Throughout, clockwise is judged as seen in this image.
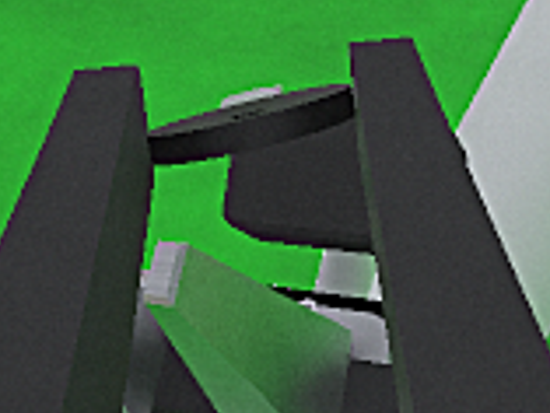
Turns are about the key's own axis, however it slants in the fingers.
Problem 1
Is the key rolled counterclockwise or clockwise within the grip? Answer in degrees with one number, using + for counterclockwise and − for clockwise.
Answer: 8
